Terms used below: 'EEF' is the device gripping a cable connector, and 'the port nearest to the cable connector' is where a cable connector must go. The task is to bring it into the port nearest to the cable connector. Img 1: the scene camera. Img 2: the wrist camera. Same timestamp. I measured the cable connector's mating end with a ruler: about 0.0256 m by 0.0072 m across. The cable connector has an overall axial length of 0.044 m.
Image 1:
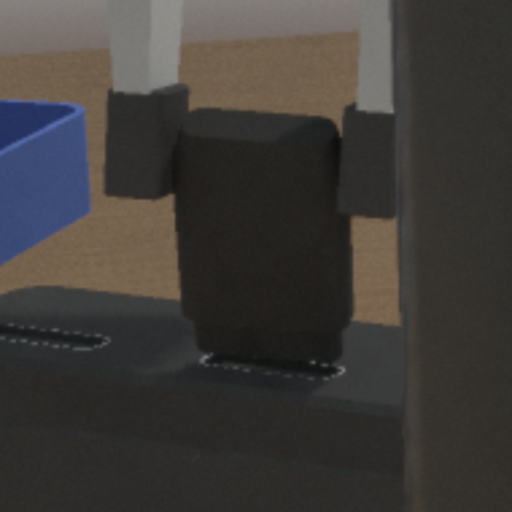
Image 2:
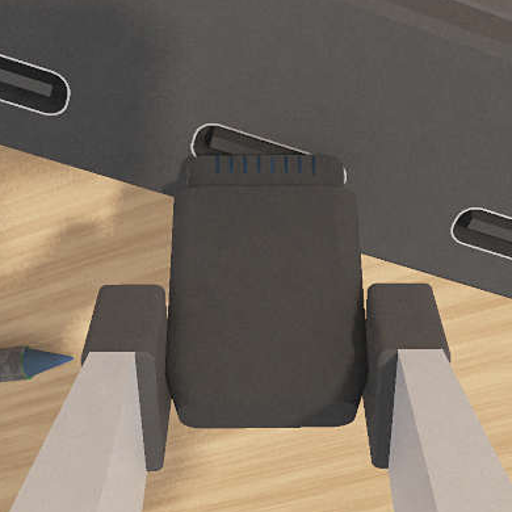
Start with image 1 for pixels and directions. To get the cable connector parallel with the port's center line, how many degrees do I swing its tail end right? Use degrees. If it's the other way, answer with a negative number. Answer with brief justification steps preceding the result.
Tip at (269, 347)
30 mm back along its center line: (262, 200)
If it were straight, that would be at (262, 177)
The difference has a component of 0.9 px left
At about 5.98 px/mm, that's 0.9 / 5.98 = 0.2 mm
Its tail end leans asin(0.2 / 30) = 0° that way
Answer: 0
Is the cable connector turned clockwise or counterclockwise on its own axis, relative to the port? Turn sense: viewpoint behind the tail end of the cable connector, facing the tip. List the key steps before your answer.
Across its tip, its midline runs from (196, 341) to (342, 353)
Matched to the port, that would run from (204, 328) to (335, 366)
So it's rolled about 18° counterclockwise
Answer: counterclockwise
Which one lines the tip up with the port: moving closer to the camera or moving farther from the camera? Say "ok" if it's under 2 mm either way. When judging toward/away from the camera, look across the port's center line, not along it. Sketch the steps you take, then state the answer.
Image 1: tip at (269, 347), port at (272, 365)
Image 2: tip at (265, 168), port at (269, 162)
Let g be the gap along the axis, d the offset away from image 1's camera, and s the offset to the right in image 1
s ≈ -0.3 mm
In image 1 it looks 3.1 mm out along the axis: 0.96 g + 0.29 d = 3.1
In image 2 it looks 1.0 mm out along the axis: 0.54 g - 0.8 d - 0.26 s = 1.0
Solving: g = 3.0 mm, d = 0.9 mm
Answer: ok
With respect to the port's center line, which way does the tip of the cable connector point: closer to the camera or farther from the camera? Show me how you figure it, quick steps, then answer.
If it were straight, the cable connector would be seen about 74° from end-on
It's seen about 55° from end-on
Its tail end leans 74 - 55 = 19° closer to the camera, so its tip points farther from the camera
Answer: farther
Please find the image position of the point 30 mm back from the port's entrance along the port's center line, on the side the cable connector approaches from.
(264, 195)
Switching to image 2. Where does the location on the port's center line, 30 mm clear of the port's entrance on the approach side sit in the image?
(257, 275)
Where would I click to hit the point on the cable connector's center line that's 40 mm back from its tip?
(267, 387)
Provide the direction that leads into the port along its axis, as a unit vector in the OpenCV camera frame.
[0.03, -0.66, 0.75]
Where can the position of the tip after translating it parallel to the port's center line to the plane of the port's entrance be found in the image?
(266, 158)
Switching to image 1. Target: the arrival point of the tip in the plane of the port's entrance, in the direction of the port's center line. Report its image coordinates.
(270, 364)
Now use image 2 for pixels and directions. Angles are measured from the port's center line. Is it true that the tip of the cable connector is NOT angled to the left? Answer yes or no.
no
